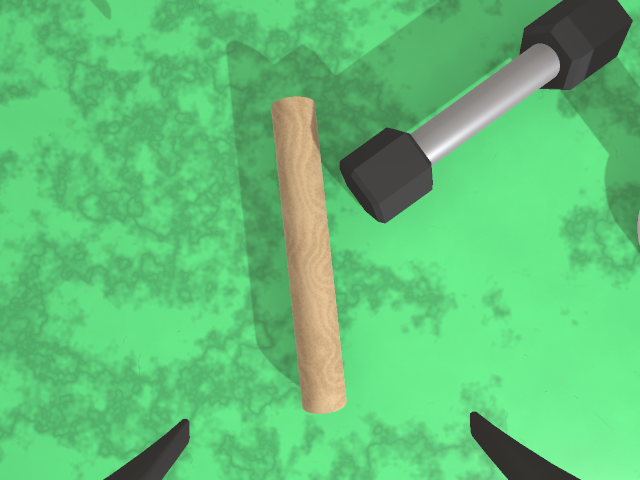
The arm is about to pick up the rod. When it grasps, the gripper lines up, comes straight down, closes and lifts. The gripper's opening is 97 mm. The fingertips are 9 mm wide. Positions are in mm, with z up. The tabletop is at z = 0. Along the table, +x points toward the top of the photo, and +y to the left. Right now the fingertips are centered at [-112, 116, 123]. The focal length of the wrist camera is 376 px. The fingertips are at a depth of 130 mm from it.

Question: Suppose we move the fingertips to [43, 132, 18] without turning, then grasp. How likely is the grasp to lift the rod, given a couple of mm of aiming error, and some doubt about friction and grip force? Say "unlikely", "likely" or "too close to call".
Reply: too close to call

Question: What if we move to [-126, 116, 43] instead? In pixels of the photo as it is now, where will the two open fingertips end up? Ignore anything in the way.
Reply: [240, 384] and [414, 379]

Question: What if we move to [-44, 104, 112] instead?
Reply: [233, 233] and [490, 225]

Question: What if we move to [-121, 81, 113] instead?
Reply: [291, 439] and [552, 433]
